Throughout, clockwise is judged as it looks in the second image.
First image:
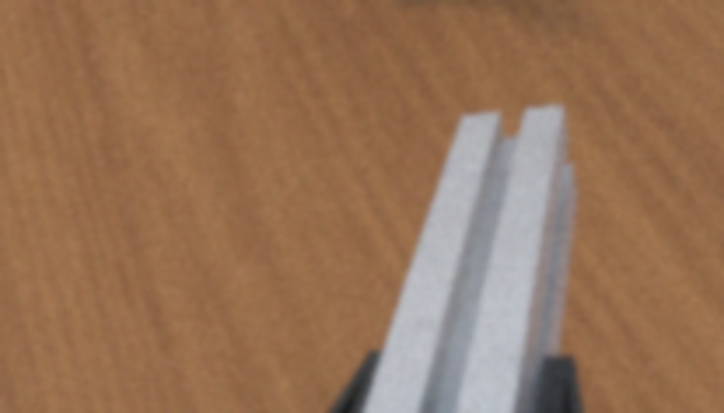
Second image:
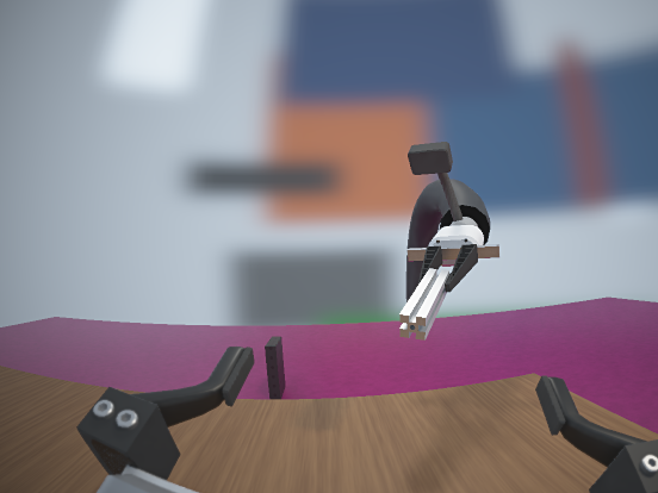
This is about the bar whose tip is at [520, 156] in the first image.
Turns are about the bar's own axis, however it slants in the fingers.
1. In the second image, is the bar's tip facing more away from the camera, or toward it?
toward

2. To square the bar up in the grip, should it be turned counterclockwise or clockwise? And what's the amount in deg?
counterclockwise, 7.1°
